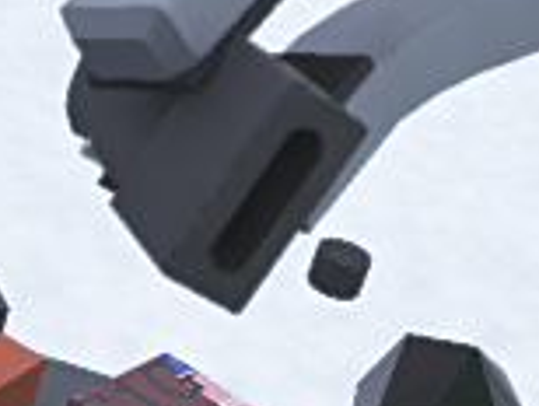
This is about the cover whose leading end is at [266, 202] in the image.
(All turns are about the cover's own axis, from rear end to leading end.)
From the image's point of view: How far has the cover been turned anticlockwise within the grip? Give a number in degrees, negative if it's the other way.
+21
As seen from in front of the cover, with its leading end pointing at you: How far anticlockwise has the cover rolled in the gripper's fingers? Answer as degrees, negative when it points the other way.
+21
